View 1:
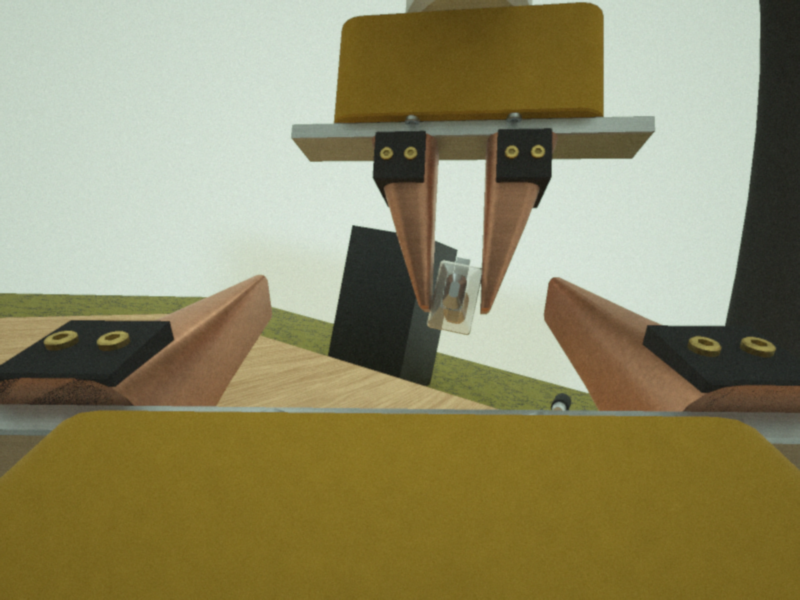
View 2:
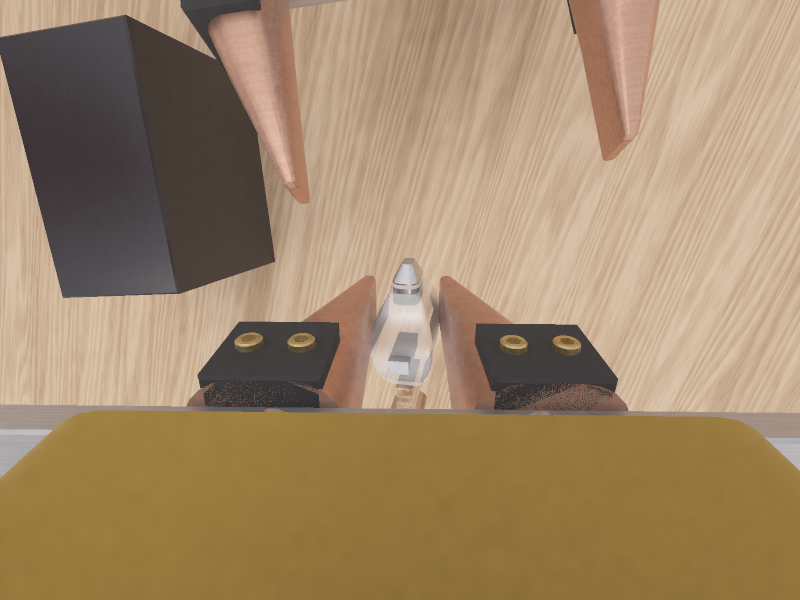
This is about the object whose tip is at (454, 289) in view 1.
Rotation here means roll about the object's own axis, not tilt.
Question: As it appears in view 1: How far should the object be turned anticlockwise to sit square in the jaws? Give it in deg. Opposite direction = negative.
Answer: 10
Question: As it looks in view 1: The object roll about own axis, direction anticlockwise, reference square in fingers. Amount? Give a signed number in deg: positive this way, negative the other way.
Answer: -10
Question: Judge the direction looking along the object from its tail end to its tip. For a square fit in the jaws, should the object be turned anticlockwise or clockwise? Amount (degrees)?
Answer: 10° clockwise
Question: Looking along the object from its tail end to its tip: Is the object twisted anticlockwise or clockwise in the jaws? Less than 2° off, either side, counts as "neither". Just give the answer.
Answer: anticlockwise
